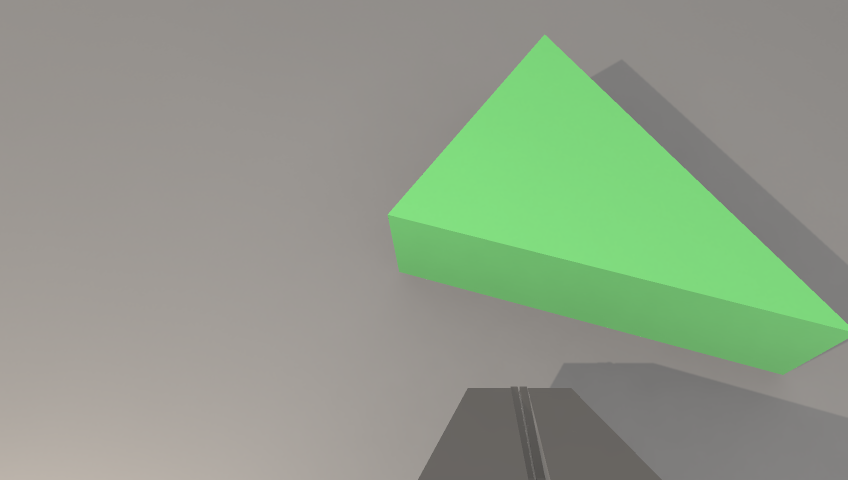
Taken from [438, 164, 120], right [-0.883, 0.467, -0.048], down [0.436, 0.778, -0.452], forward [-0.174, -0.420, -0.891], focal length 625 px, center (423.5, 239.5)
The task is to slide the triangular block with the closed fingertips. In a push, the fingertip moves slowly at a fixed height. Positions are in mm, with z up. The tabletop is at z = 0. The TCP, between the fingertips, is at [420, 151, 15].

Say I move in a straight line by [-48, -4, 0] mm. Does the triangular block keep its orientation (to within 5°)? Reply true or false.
false
